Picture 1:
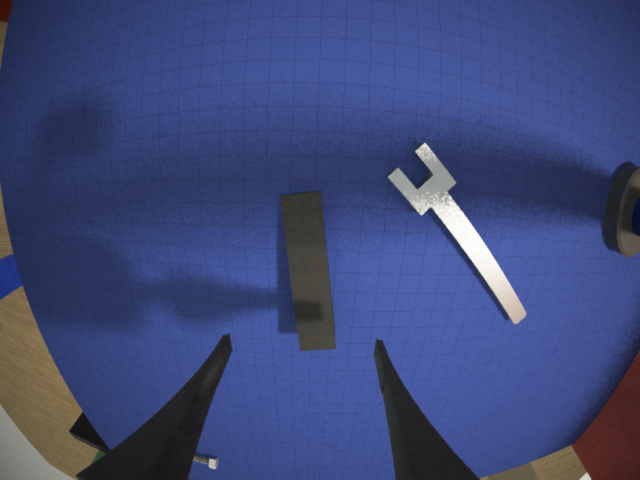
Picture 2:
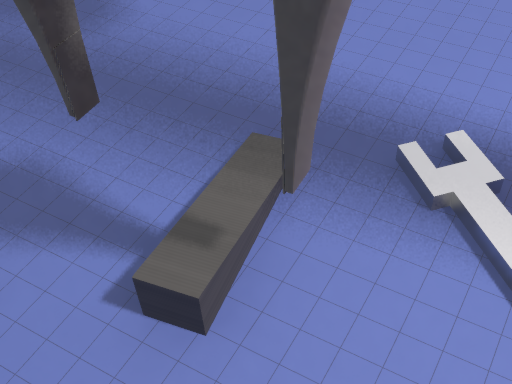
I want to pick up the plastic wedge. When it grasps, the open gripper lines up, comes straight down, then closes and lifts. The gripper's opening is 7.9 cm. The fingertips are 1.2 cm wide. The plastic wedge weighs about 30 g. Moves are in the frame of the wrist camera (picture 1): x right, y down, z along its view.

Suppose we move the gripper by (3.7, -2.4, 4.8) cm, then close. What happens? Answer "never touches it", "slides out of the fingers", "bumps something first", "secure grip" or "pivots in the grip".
bumps something first

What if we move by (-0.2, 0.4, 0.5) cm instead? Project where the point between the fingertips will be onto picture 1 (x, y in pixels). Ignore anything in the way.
(298, 349)

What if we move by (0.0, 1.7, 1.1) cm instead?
(303, 366)

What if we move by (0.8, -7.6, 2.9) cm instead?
(316, 208)

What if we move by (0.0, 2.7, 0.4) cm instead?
(303, 385)

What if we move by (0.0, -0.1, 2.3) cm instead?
(304, 330)

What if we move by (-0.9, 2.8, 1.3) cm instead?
(289, 380)

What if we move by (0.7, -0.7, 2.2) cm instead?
(315, 323)

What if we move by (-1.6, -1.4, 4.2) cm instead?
(280, 304)
